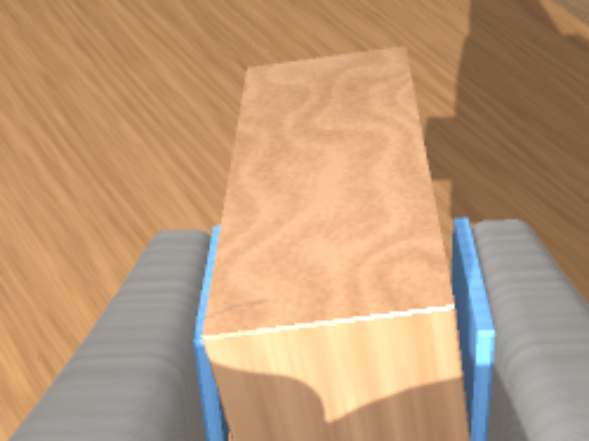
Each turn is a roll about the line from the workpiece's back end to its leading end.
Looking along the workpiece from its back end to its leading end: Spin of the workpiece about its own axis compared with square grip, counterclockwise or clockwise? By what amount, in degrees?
counterclockwise, 7.0 degrees
